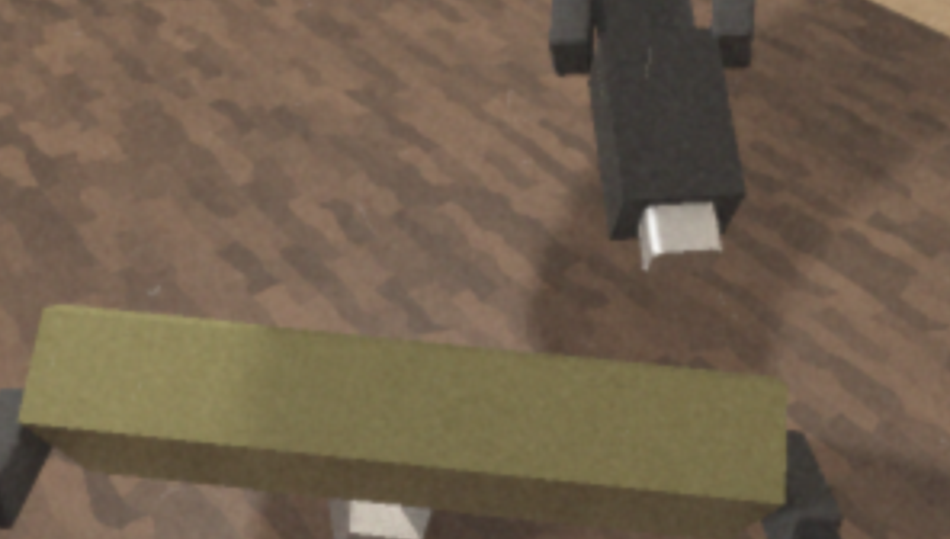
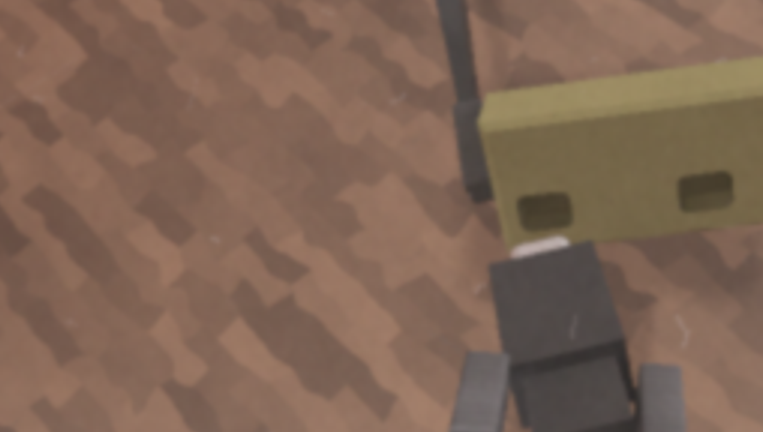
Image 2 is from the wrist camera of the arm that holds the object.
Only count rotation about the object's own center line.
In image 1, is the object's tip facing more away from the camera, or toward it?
Toward
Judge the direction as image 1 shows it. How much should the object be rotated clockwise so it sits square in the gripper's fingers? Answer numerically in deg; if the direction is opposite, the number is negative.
-14
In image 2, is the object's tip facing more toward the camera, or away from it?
Away
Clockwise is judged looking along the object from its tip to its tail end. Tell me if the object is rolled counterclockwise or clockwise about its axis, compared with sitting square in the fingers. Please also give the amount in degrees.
Clockwise, 14°
